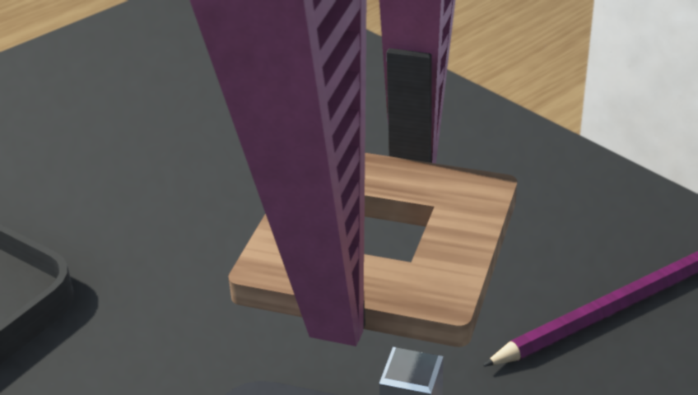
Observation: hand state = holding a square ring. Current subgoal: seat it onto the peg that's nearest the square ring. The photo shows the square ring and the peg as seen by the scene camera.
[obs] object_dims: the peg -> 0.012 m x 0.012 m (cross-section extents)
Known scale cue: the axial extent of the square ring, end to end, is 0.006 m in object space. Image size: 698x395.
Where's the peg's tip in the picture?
[411, 366]

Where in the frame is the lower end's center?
[380, 248]

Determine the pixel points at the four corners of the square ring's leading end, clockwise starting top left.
[308, 165], [517, 197], [467, 350], [227, 303]

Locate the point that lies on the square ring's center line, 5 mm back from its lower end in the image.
[379, 229]

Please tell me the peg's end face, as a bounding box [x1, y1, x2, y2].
[384, 347, 438, 386]

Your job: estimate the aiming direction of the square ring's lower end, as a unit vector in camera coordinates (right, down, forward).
[0.04, 0.79, 0.61]

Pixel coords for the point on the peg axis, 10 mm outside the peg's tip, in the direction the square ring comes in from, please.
[411, 335]

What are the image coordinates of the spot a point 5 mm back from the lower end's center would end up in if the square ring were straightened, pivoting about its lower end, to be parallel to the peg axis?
[379, 229]

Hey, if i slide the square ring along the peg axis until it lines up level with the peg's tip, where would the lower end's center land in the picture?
[382, 357]

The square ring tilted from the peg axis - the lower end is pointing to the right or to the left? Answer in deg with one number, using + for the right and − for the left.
0

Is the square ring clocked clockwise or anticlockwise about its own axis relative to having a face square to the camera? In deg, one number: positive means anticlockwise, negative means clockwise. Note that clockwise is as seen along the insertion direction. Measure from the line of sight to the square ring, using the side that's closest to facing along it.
-18

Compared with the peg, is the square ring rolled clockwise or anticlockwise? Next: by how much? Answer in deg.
clockwise, 1°

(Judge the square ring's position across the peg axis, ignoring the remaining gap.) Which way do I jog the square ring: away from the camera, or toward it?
toward

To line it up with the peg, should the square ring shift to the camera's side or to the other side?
the camera's side
